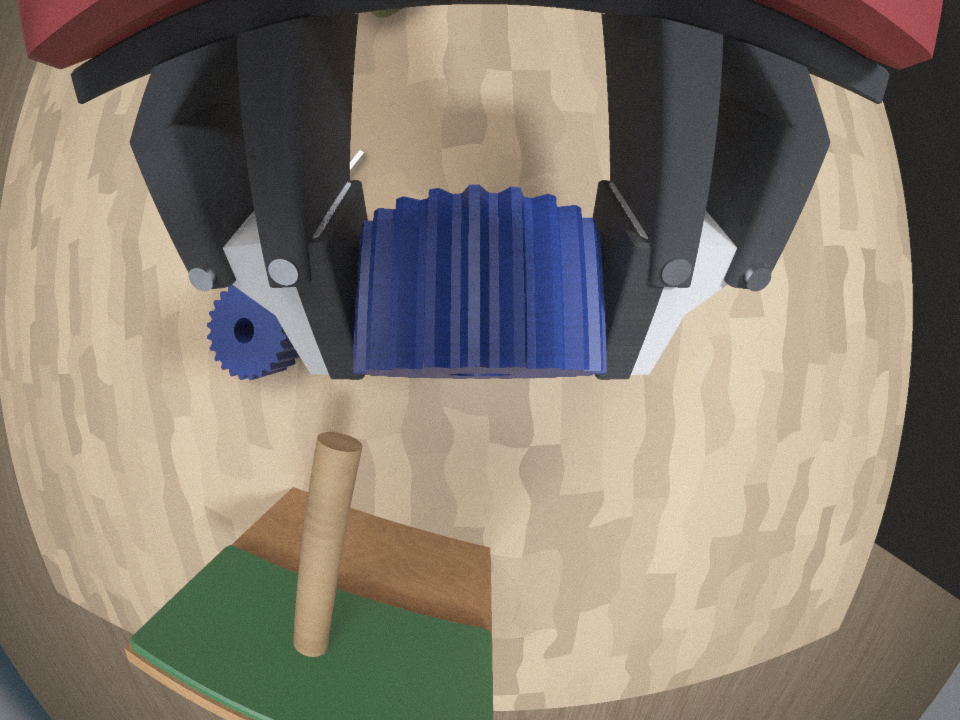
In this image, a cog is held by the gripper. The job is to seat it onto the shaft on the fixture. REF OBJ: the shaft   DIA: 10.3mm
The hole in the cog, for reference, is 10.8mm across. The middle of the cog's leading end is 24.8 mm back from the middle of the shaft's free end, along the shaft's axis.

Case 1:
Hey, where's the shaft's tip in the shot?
[340, 441]

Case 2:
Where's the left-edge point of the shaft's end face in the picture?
[318, 435]

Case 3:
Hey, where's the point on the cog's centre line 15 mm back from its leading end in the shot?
[479, 288]

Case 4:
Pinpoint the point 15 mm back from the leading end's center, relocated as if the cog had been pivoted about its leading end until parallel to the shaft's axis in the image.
[504, 289]

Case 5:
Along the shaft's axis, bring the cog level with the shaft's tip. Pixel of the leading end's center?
[442, 502]

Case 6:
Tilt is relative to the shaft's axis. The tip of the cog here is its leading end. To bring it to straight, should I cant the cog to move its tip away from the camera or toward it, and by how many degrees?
Tip away from the camera, 13°

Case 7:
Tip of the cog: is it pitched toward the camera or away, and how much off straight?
Toward, 13°

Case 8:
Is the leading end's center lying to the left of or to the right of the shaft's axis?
Right

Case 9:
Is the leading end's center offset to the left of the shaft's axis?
No

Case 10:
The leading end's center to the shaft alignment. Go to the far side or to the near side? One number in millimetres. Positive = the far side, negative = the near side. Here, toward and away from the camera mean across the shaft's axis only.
17.1

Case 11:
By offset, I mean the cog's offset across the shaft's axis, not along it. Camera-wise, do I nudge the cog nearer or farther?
farther

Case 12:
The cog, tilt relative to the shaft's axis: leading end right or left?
Right

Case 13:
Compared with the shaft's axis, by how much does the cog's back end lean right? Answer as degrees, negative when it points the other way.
-14
